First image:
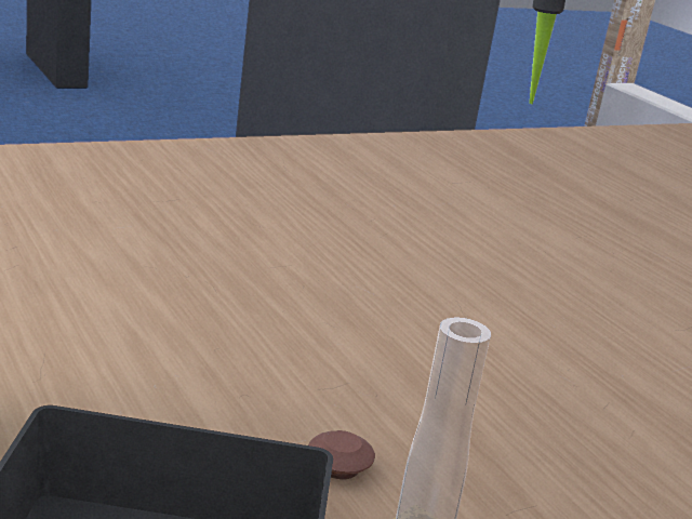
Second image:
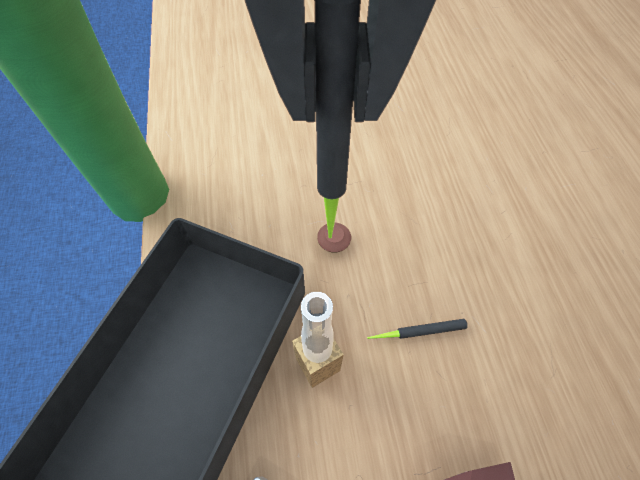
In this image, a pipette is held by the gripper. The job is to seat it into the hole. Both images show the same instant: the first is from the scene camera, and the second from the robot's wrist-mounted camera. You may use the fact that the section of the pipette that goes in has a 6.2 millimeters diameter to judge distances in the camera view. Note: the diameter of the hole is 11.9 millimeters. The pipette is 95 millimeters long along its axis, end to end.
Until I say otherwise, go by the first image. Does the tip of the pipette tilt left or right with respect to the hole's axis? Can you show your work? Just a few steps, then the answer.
Tip at (531,103)
30 mm back along its center line: (547,11)
If it were straight, that would be at (550,12)
The difference has a component of 3.4 px left
At about 3.18 px/mm, that's 3.4 / 3.18 = 1.1 mm
Its upper end leans asin(1.1 / 30) = 2° that way, so its tip points right
Final answer: right
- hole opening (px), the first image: (465,329)
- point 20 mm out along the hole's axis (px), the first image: (475,280)
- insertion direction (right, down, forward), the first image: [-0.14, 0.90, 0.40]
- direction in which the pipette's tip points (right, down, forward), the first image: [-0.11, 0.93, 0.35]
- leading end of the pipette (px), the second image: (330,237)
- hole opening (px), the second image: (316,306)
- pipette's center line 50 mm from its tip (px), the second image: (333,146)
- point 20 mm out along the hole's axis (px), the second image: (316,293)
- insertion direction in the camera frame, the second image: [0.00, 0.49, 0.87]
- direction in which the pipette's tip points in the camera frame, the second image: [0.00, 0.54, 0.84]
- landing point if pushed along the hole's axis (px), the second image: (327,308)
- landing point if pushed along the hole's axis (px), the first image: (481,331)
